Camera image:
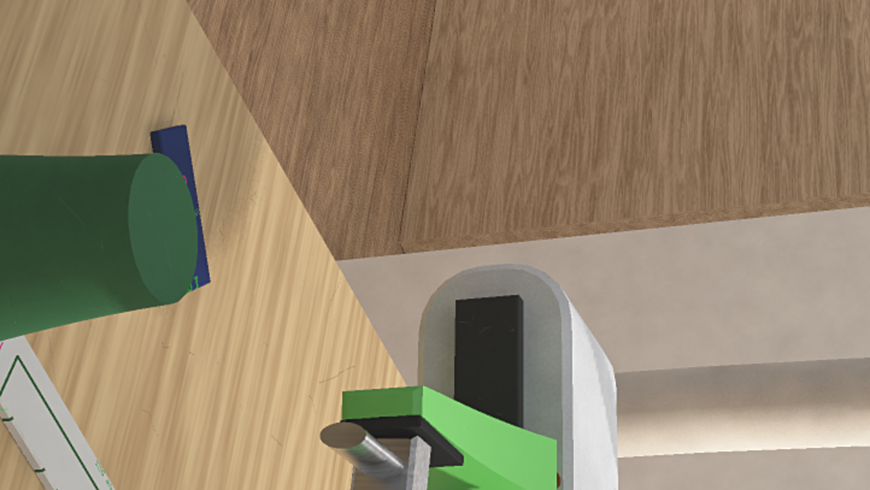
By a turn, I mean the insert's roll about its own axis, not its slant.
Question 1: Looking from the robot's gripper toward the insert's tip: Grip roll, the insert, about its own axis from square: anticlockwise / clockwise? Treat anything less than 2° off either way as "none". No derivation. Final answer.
Anticlockwise

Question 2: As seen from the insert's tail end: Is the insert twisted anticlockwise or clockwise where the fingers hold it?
Anticlockwise
